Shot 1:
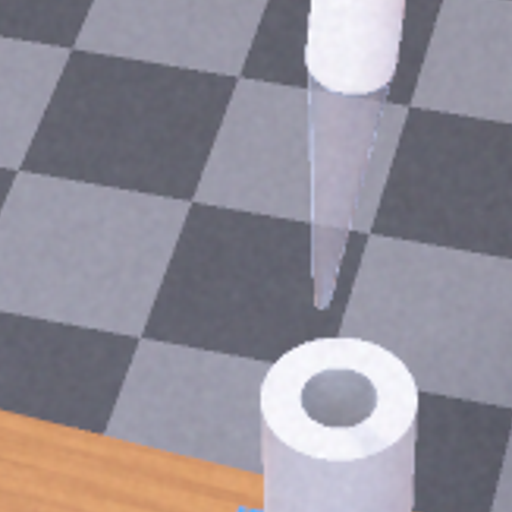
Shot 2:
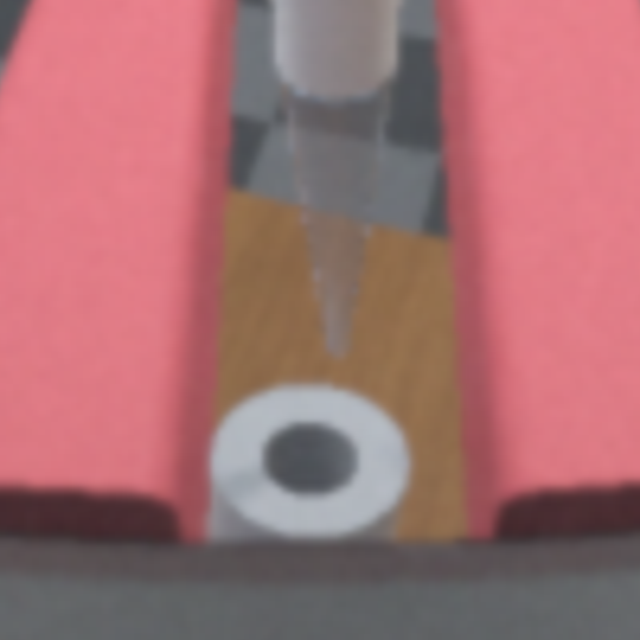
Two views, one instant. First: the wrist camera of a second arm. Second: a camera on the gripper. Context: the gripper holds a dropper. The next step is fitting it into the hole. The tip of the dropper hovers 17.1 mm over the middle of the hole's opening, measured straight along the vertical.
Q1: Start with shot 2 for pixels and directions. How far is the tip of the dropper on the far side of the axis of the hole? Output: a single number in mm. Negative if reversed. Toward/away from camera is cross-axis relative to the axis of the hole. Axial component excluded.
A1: 2.5
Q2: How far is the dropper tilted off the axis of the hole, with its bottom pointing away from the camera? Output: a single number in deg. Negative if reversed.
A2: 5
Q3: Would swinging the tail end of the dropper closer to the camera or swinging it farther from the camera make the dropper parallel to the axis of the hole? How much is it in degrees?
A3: farther, 5°
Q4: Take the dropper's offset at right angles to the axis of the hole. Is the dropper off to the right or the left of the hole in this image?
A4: The right
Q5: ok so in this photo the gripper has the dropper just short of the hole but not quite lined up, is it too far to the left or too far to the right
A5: too far to the right
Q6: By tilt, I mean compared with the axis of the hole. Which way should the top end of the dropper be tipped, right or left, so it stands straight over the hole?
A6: It should be tipped right.
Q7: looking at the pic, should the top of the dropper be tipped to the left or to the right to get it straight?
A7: right
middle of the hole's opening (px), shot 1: (339, 397)
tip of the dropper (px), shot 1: (321, 303)
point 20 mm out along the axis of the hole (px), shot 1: (339, 298)
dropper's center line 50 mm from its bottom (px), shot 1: (354, 35)
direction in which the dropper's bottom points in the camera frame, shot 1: [-0.05, 0.58, 0.82]
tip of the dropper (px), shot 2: (337, 350)
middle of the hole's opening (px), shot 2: (310, 458)
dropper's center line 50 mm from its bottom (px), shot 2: (336, 24)
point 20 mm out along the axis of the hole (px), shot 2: (322, 350)
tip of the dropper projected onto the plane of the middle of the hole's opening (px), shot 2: (326, 442)
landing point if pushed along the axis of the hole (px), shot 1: (321, 387)
